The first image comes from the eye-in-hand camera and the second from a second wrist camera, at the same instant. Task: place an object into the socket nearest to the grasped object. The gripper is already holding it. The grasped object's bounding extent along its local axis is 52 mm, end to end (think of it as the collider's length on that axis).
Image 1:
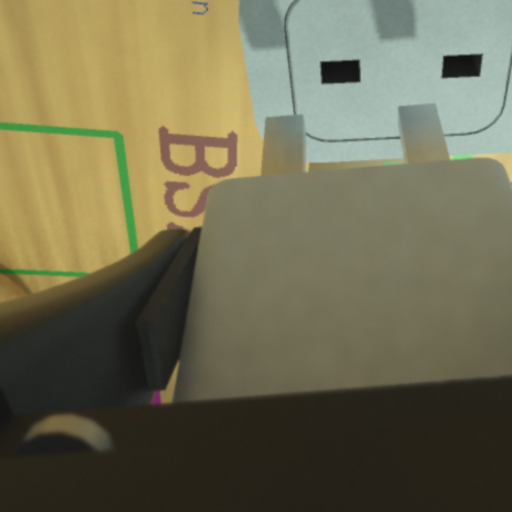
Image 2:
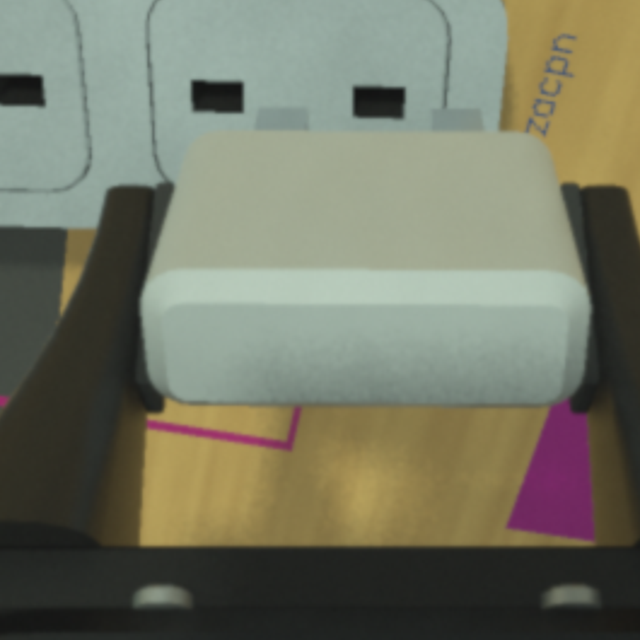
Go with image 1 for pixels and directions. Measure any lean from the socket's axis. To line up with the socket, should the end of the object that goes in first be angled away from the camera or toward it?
away
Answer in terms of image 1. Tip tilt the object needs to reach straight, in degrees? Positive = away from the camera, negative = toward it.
+3°
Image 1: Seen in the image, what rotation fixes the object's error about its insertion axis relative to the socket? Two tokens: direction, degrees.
clockwise 2
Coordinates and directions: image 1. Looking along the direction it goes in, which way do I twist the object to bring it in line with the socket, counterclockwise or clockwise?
Twist it 2° clockwise.
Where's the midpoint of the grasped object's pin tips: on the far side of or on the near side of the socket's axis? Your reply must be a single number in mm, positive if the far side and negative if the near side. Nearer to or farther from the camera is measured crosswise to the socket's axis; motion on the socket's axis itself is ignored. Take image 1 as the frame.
1
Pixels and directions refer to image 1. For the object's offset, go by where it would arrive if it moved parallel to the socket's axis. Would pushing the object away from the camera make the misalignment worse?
Yes
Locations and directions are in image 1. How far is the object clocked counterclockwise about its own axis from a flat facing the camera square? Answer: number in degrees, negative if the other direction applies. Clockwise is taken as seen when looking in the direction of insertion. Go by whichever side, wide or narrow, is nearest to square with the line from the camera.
0
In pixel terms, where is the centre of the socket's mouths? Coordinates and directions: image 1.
(401, 69)
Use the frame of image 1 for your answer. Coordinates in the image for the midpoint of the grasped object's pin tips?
(351, 117)
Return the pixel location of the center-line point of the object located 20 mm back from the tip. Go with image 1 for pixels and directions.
(359, 206)
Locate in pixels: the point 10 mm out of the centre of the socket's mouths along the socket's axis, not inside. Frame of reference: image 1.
(408, 101)
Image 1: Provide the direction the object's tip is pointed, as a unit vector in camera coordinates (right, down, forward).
[-0.07, -0.67, 0.74]
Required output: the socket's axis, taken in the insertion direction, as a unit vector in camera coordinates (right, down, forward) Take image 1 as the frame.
[-0.06, -0.63, 0.77]
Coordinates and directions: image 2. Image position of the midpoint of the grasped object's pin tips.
(369, 121)
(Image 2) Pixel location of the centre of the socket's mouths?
(298, 99)
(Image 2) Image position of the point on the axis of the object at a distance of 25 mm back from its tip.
(367, 214)
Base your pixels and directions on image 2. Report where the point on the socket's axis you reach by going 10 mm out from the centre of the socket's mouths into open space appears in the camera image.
(294, 133)
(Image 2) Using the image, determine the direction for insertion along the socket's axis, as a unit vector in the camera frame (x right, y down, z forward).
[0.00, -0.55, 0.84]
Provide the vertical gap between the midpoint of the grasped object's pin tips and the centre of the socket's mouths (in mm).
10
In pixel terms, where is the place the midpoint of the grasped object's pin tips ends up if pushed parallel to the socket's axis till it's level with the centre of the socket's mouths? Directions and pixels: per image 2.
(369, 85)
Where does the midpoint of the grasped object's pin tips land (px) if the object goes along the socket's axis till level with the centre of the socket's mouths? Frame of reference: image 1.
(348, 83)
